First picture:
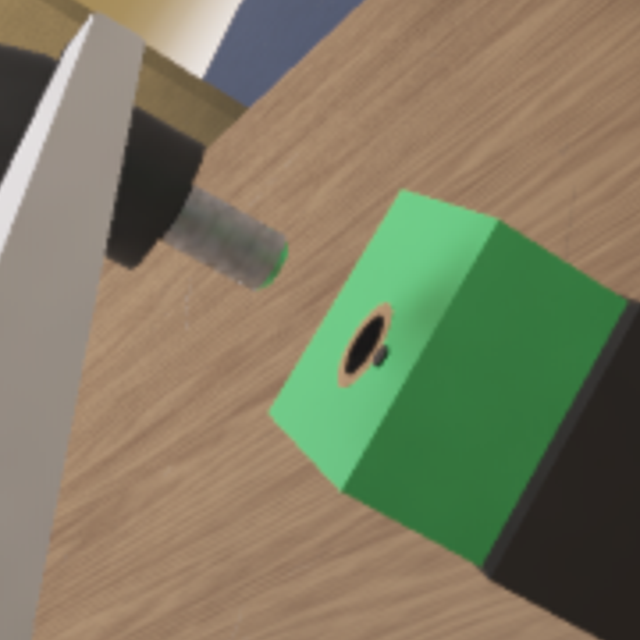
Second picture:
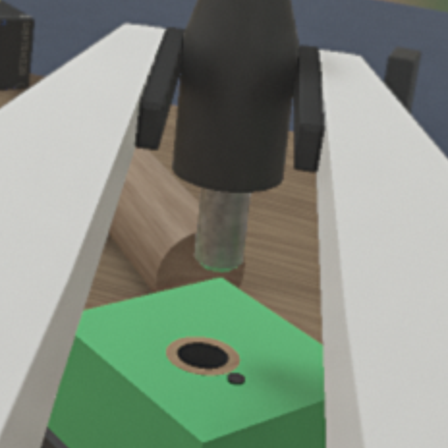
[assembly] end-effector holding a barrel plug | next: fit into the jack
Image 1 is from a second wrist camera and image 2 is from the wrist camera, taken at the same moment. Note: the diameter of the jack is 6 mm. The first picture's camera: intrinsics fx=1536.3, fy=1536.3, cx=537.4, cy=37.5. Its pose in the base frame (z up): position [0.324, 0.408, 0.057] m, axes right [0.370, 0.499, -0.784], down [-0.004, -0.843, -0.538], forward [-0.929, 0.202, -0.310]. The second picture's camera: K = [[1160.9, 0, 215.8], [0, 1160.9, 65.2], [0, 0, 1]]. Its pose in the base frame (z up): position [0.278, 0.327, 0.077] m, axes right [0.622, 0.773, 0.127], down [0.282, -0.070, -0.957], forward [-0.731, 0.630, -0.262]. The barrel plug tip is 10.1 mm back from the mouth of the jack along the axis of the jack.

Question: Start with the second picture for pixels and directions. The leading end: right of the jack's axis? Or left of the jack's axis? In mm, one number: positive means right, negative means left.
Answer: 0

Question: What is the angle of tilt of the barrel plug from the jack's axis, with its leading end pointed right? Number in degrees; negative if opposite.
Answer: 2

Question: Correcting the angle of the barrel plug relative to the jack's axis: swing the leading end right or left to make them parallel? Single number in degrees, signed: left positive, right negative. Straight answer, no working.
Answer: 2

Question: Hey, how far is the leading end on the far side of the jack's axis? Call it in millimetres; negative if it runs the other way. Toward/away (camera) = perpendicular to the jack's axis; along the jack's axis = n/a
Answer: 3

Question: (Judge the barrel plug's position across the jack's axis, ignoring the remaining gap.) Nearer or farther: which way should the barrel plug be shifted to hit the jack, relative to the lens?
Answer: Nearer
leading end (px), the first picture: (276, 267)
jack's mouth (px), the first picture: (364, 345)
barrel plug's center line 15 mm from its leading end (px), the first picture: (125, 183)
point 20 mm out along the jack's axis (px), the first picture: (170, 232)
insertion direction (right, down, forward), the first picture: [0.78, 0.54, 0.31]
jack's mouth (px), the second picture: (202, 355)
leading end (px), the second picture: (218, 264)
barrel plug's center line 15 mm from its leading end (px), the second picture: (231, 137)
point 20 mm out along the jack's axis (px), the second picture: (226, 189)
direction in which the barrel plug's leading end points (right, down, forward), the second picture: [-0.09, 0.96, 0.26]
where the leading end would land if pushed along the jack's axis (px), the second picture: (206, 345)
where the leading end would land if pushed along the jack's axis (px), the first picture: (370, 322)

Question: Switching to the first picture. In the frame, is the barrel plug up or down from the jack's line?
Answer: It's up from the line in the frame.

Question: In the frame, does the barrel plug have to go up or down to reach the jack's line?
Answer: It has to go down in the frame.
